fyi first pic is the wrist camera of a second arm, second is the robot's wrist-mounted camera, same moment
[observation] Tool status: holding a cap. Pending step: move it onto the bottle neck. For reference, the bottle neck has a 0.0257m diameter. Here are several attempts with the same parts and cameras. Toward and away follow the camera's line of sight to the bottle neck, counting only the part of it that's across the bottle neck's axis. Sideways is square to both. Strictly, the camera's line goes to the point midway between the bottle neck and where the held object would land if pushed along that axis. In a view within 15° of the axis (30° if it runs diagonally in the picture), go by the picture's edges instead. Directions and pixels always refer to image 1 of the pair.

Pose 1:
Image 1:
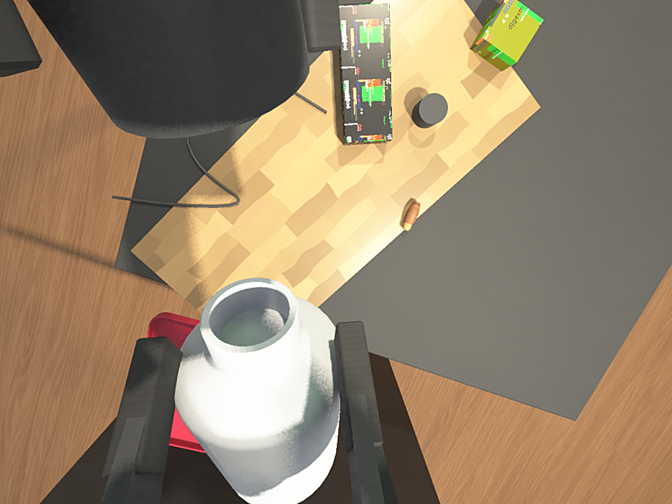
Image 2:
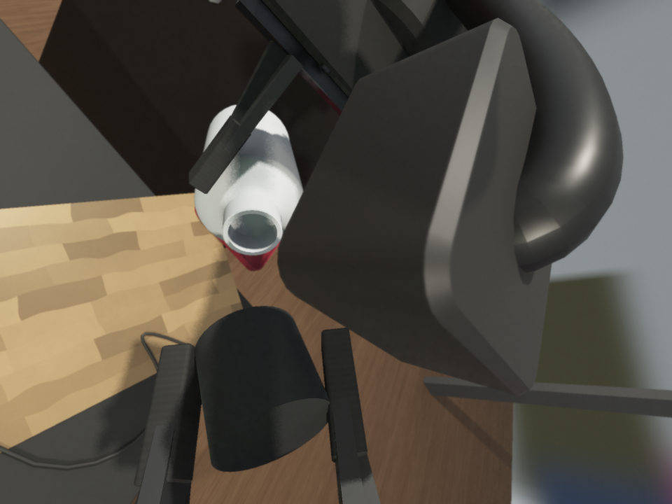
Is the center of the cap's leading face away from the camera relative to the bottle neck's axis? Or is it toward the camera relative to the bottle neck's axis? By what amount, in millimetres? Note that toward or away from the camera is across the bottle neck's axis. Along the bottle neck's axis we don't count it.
away, 0.7 mm
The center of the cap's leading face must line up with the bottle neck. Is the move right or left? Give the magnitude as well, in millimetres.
left, 2.6 mm
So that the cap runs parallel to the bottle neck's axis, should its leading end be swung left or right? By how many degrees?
left, 11°
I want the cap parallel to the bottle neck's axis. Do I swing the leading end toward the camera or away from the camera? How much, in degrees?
toward, 6°
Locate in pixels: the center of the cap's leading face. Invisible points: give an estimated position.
(212, 82)

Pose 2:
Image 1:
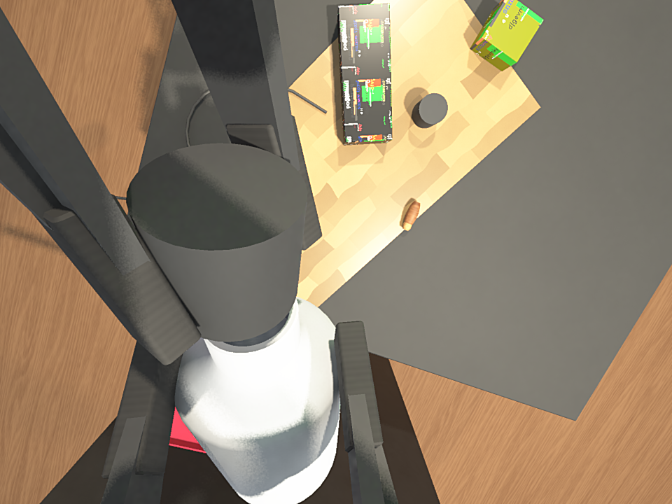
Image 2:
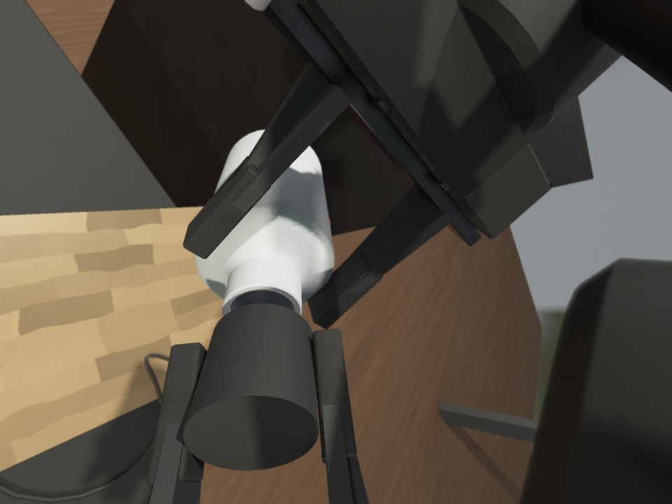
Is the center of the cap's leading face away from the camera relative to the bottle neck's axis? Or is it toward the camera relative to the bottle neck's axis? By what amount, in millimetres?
away, 1.5 mm
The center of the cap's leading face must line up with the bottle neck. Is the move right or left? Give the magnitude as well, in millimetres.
right, 1.7 mm
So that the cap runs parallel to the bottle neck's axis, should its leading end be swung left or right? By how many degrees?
right, 4°
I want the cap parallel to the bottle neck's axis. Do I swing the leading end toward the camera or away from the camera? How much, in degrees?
toward, 7°
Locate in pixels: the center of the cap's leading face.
(236, 285)
